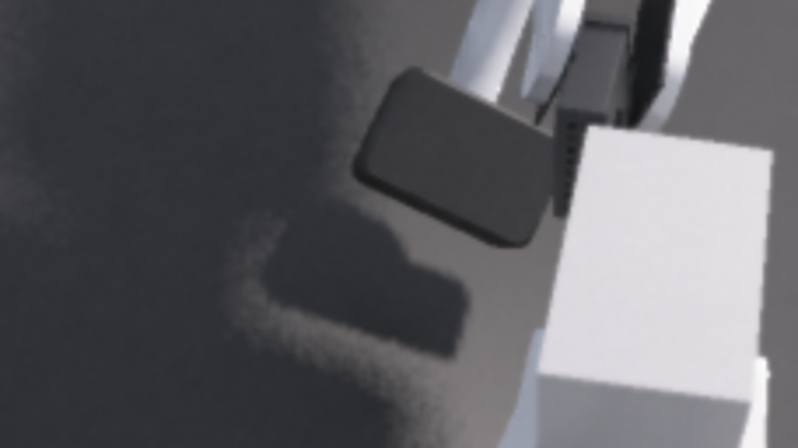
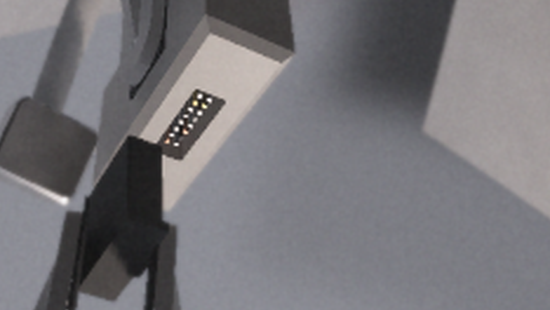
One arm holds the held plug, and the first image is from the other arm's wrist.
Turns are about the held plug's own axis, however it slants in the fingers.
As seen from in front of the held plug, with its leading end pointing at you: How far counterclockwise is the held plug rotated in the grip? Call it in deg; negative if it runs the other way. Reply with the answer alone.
20

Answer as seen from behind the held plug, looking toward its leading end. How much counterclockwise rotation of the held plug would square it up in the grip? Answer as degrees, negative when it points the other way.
20

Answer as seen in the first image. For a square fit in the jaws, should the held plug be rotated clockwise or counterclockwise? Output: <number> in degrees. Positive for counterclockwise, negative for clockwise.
-20

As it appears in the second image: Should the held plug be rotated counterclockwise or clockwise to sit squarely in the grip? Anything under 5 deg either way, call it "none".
Counterclockwise
